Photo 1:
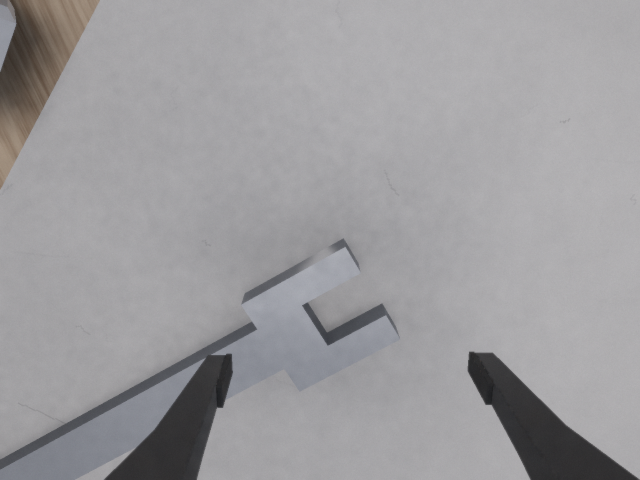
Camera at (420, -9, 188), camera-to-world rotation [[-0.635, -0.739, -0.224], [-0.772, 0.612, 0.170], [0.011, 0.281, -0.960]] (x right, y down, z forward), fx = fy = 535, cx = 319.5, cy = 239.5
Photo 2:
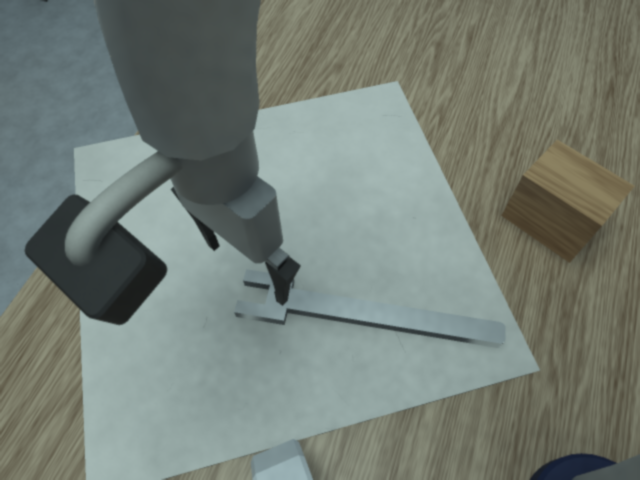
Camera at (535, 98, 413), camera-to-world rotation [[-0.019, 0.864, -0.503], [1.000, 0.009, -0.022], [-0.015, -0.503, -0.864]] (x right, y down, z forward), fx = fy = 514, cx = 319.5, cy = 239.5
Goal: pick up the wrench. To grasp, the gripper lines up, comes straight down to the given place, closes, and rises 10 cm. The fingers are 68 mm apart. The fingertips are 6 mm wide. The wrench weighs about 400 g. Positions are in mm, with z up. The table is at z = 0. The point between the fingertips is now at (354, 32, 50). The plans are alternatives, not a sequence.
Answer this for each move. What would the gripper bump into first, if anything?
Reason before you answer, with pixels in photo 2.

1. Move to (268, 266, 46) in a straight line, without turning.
Path of the gripper's tip: (247, 273) to (524, 188)
Height above the table: 50 mm to 46 mm
After 240 mm, a finger hits the block at (569, 204).
Answer: The block

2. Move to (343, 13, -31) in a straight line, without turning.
Path of the gripper's tip: (247, 273) to (240, 300)
Height above the table: 50 mm to -31 mm
After 40 mm, a finger hits the wrench at (275, 309).
Answer: The wrench
